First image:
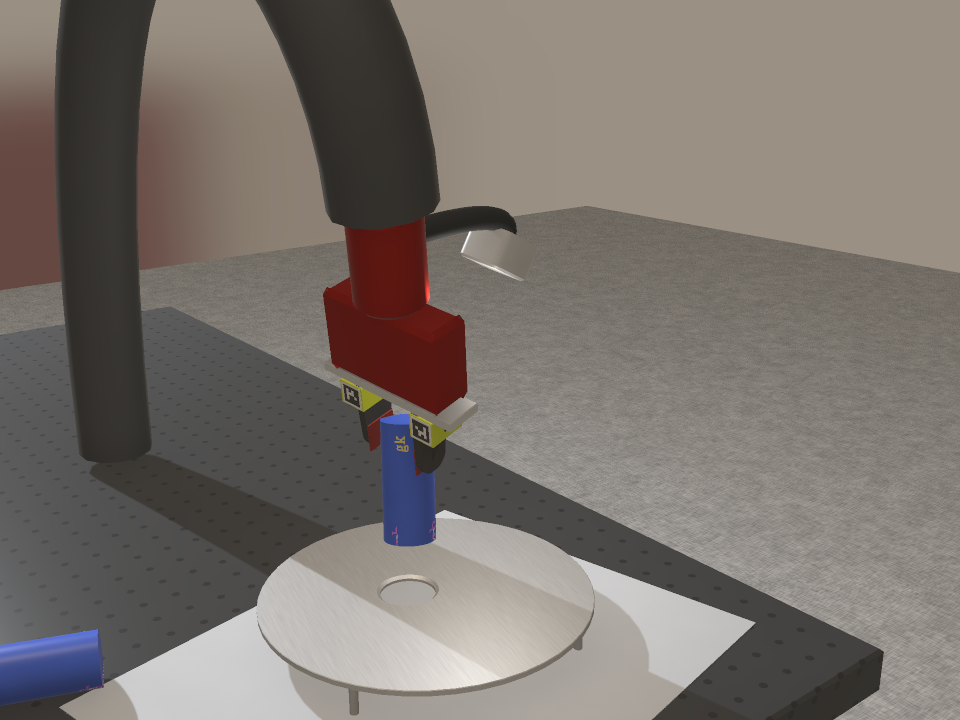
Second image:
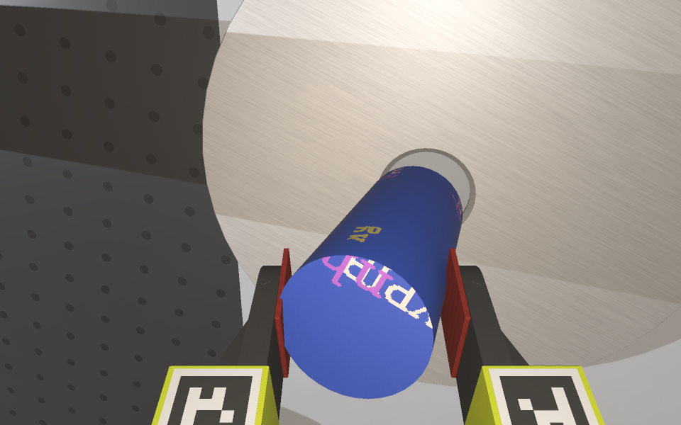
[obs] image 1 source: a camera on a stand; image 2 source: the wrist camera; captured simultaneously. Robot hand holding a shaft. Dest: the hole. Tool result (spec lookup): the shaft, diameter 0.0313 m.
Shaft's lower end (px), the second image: (413, 213)
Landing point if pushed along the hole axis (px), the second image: (418, 178)
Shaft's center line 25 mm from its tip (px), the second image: (398, 241)
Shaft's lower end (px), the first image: (410, 538)
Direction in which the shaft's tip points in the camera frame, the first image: [0.02, 0.99, 0.15]
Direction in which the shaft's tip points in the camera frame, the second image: [0.28, -0.30, 0.91]

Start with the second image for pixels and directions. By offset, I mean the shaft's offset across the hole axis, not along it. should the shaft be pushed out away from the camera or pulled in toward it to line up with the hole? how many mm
pushed out away from the camera, 6 mm

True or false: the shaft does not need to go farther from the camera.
False

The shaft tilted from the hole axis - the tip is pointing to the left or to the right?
Right

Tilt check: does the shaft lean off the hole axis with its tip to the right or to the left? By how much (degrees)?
Right, 7 degrees
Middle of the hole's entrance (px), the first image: (407, 589)
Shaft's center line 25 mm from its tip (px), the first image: (408, 497)
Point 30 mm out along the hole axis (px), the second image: (421, 230)
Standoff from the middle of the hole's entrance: 31 mm
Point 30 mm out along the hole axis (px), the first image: (406, 544)

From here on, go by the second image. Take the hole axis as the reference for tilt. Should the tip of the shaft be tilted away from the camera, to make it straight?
No
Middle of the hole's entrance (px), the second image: (425, 194)
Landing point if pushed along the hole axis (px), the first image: (411, 583)

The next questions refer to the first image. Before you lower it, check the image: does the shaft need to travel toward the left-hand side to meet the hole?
Yes

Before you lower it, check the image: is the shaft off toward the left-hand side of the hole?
No
